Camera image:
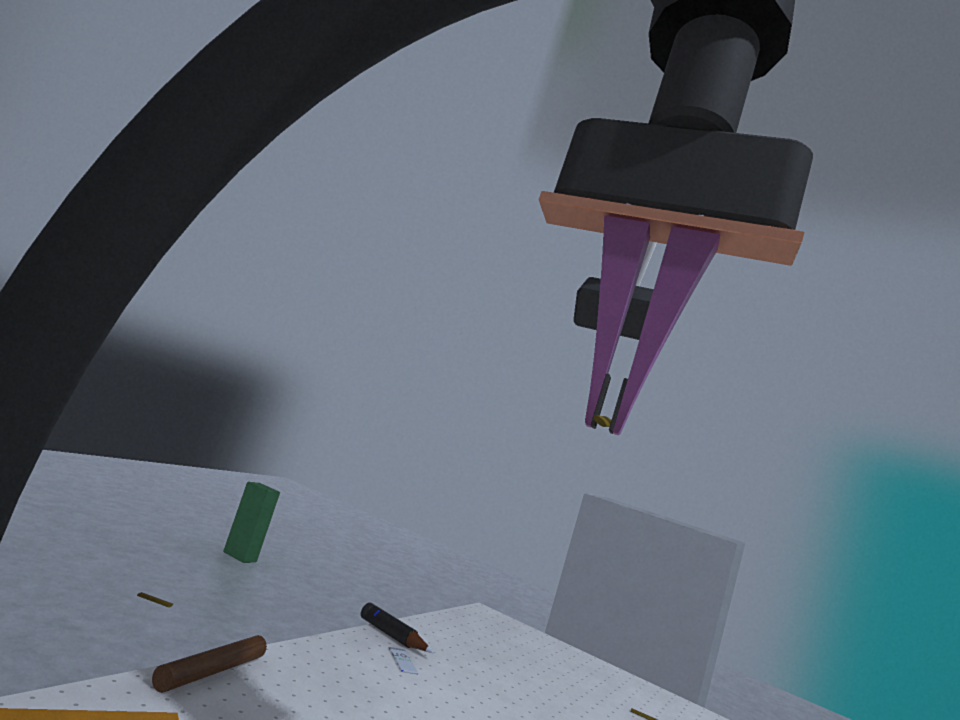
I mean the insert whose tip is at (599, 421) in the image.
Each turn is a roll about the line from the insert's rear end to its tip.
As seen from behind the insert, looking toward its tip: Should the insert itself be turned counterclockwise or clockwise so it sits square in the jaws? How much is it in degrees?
clockwise, 27°

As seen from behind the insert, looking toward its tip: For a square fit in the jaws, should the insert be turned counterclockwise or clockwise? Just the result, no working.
clockwise

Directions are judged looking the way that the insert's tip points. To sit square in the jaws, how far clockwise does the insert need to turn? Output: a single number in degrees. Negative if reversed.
27

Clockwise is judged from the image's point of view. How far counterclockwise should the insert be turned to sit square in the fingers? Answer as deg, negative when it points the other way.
27
